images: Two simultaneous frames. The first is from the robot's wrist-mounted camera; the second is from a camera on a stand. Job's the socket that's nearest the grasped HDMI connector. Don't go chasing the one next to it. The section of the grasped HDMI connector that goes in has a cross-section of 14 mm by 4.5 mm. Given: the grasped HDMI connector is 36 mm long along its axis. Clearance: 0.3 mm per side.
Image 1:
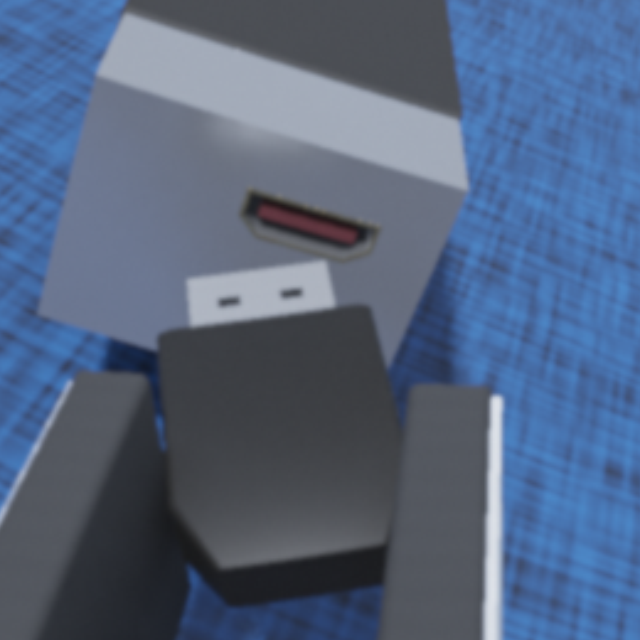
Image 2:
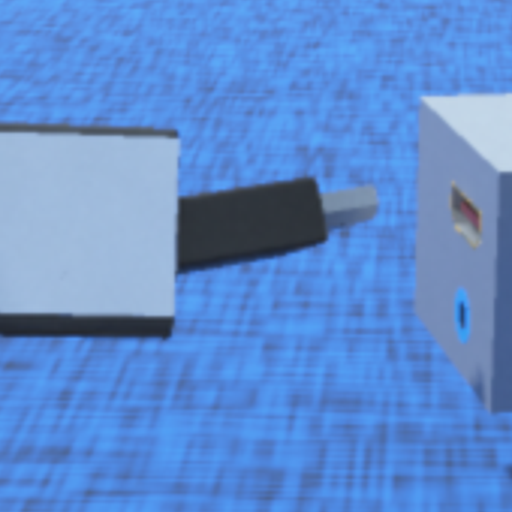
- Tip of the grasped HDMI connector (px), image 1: (258, 285)
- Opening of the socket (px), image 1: (307, 229)
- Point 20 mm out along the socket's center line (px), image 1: (299, 340)
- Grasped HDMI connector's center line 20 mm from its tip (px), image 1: (281, 434)
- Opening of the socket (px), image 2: (465, 217)
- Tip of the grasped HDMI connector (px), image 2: (359, 206)
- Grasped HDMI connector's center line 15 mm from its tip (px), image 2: (257, 223)
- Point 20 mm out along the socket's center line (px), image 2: (323, 224)
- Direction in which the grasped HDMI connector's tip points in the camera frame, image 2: [0.89, -0.16, 0.44]
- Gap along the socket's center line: 13.9 mm
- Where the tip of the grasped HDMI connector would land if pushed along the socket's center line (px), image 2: (456, 202)
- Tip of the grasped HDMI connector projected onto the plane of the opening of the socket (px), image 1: (267, 211)
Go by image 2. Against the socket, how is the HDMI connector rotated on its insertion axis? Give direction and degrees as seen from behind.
Anticlockwise 22°
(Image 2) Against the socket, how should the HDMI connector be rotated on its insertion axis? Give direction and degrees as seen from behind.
Clockwise 22°
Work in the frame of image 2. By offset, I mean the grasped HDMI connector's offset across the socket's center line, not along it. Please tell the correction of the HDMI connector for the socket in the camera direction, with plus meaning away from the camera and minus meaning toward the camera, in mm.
-4.4 mm
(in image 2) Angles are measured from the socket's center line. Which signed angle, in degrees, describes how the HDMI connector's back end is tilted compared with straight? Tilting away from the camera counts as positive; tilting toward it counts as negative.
-10°
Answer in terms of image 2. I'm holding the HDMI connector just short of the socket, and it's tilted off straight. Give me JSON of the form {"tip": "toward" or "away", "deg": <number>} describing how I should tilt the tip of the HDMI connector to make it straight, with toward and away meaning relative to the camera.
{"tip": "toward", "deg": 10}
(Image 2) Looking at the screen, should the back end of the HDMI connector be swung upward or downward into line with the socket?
upward
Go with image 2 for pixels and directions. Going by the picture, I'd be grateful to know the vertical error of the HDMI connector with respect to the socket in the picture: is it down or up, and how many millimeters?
Up, 2.1 mm
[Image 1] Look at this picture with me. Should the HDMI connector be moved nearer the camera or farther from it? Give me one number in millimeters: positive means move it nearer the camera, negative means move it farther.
-1.7 mm
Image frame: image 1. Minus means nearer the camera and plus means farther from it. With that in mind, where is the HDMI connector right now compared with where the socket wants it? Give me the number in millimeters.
-1.7 mm
